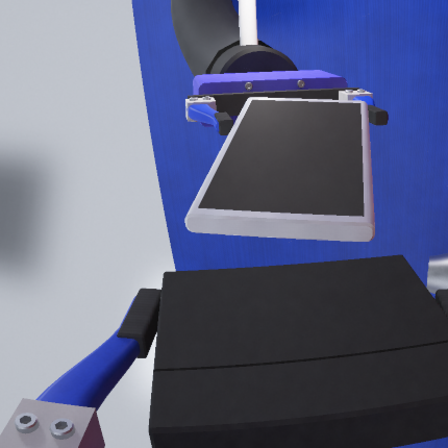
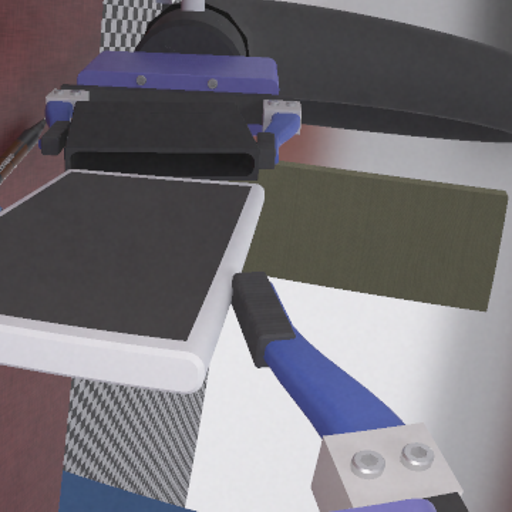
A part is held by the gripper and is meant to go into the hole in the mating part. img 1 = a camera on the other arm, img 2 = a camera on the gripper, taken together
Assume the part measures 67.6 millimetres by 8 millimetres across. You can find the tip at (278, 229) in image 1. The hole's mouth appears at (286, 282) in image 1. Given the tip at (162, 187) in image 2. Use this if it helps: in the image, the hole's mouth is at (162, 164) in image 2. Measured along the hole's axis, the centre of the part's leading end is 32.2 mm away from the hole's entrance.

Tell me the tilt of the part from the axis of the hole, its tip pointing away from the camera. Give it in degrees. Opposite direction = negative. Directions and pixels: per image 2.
+10

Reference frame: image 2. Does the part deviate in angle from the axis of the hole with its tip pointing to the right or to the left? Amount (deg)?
13 deg right

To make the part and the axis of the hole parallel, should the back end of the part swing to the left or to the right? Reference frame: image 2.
Right

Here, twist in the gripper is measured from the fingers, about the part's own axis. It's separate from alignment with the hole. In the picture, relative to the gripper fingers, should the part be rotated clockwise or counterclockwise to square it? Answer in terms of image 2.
It should be rotated counterclockwise.

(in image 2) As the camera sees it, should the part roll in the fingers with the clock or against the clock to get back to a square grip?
against the clock

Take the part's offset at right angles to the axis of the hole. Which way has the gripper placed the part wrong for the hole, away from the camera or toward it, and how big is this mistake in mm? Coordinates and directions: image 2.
Toward the camera, 3.4 mm.

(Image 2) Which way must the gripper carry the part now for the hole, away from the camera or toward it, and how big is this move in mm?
Away from the camera, 3.4 mm.
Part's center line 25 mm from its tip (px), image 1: (285, 195)
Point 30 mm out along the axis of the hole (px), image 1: (274, 240)
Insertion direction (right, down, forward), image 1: [0.16, 0.25, -0.95]
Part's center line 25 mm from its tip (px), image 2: (145, 206)
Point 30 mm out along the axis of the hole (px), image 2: (166, 194)
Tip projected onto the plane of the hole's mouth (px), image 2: (158, 156)
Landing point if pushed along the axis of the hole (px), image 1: (291, 273)

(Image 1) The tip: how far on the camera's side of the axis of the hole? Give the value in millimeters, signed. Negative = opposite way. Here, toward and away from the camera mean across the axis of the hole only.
+2.7

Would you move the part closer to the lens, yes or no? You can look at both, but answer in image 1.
No
